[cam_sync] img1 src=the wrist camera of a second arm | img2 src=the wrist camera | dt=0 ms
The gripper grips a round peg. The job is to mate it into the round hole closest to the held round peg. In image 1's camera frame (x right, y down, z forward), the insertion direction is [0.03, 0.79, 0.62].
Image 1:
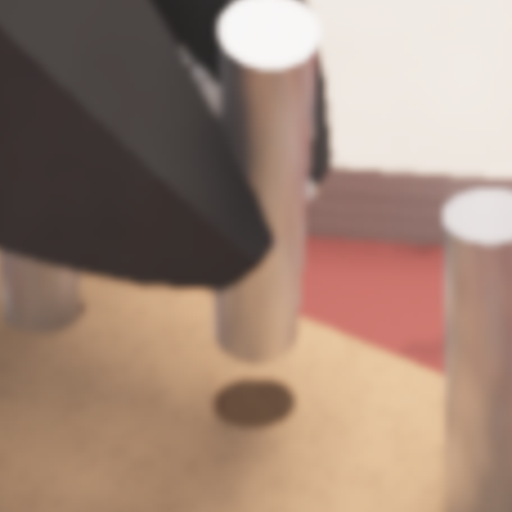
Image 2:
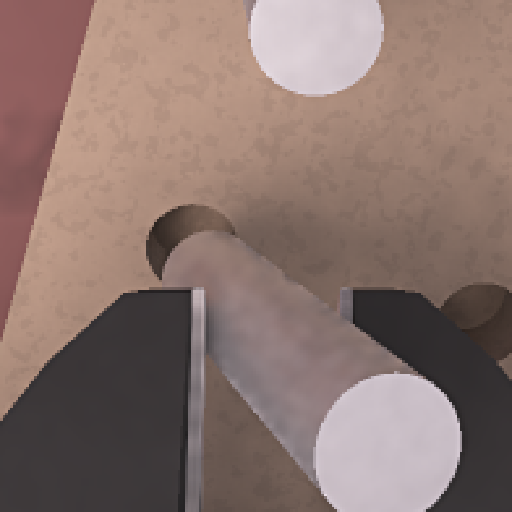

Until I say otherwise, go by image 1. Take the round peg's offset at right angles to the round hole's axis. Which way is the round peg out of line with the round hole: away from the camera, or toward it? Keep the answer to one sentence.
It is out of line toward the camera.

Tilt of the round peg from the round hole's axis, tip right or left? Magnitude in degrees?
Left, 4 deg

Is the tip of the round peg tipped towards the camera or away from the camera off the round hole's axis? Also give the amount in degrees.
Away, 16 deg

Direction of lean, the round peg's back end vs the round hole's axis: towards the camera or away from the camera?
Towards
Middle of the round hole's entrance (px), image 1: [254, 402]
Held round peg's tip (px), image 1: [255, 331]
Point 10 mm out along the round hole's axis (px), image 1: [251, 332]
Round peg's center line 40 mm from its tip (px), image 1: [267, 83]
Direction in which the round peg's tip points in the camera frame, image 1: [-0.04, 0.59, 0.81]
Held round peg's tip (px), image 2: [210, 279]
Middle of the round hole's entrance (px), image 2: [192, 248]
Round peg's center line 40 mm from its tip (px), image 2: [348, 410]
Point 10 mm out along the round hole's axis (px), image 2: [192, 285]
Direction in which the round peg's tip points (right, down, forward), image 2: [-0.28, -0.08, 0.96]
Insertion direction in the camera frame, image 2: [-0.05, -0.25, 0.97]
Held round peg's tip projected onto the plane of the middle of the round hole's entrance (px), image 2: [209, 236]
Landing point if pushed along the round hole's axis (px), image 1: [259, 413]
